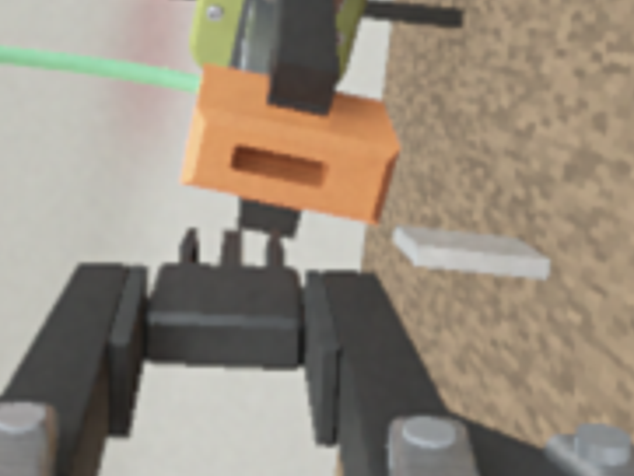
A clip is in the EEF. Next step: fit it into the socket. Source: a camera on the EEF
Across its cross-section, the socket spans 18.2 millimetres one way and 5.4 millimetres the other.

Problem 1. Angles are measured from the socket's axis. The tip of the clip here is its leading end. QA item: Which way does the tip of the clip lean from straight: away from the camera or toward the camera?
The tip leans 8° away from the camera.
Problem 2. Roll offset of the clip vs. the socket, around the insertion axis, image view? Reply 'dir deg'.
ccw 11
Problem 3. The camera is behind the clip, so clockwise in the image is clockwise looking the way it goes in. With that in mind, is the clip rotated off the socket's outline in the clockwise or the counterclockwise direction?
It's rotated off in the counterclockwise direction.
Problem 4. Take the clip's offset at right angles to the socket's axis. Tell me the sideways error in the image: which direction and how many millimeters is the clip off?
Left, 8.0 mm
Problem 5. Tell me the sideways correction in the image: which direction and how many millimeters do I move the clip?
Right, 8.0 mm
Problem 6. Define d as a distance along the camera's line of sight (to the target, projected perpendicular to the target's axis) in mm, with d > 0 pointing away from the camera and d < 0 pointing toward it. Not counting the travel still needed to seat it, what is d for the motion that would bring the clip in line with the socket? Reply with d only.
-3.9
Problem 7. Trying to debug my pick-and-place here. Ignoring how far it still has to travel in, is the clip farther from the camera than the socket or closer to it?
Farther
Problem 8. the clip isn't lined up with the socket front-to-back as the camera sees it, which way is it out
back, away from the camera
